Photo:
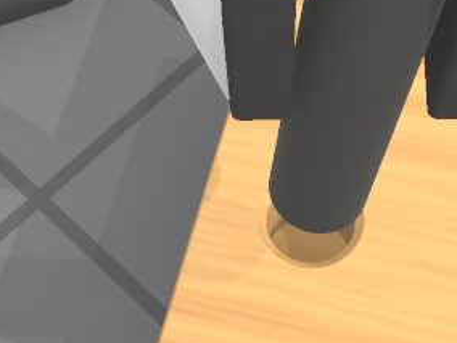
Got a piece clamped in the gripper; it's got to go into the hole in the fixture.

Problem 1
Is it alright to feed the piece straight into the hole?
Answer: Not yet. Tilt the piece's top 5° left, pivoting on its bottom. Move the piece 1 mm left and 4 mm to the far side. Then guide it straight in.
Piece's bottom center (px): (318, 187)
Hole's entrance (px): (310, 217)
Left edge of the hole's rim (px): (266, 214)
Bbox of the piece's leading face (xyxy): [268, 143, 367, 233]
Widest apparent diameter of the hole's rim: 90 px
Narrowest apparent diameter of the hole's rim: 82 px
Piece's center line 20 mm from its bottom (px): (341, 107)
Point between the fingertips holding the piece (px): (357, 78)
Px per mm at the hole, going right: 7.3
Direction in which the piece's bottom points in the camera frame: [-0.09, 0.44, 0.89]
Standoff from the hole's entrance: 18 mm
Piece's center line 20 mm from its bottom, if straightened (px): (325, 106)
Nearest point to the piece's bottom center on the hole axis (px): (315, 159)
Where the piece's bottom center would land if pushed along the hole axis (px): (313, 243)
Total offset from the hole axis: 4 mm
